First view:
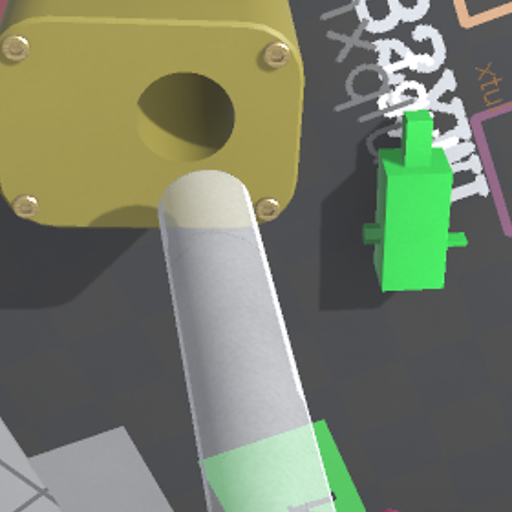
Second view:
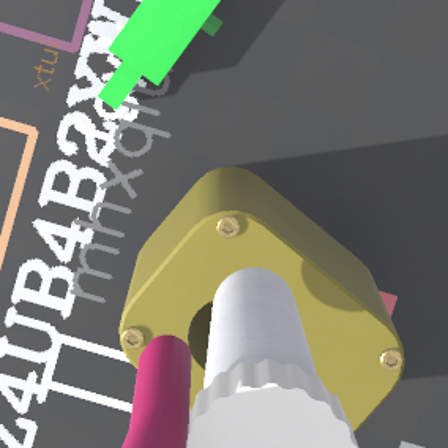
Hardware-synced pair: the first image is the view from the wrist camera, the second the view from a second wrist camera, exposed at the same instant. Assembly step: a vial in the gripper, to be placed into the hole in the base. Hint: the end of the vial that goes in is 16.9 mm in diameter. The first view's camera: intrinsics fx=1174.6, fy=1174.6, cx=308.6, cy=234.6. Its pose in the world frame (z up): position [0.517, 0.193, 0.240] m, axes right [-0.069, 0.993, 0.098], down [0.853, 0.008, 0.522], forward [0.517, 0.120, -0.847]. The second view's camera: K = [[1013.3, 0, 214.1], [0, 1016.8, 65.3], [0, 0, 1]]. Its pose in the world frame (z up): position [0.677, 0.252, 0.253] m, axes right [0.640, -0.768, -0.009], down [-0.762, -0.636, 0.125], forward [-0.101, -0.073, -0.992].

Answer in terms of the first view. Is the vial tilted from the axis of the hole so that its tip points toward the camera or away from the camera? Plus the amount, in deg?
7° toward

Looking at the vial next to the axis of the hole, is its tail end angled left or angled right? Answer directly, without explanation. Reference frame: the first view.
Right

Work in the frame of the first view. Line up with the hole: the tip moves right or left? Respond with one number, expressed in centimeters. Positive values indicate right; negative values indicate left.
-0.29

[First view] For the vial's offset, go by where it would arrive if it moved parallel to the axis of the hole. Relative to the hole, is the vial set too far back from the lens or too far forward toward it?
Too far back from the lens, 11.7 mm.

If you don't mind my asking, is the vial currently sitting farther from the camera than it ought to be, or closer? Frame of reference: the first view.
farther
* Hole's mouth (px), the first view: [185, 118]
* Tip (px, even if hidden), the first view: [203, 205]
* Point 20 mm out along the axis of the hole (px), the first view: [186, 169]
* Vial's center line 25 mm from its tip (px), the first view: [223, 295]
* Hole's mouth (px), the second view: [230, 337]
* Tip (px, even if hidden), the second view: [254, 308]
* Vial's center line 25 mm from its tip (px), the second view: [256, 337]
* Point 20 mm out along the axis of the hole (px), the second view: [231, 377]
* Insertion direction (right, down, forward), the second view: [0.01, -0.12, 0.99]
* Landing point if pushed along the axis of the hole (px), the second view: [252, 288]
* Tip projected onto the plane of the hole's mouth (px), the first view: [202, 173]
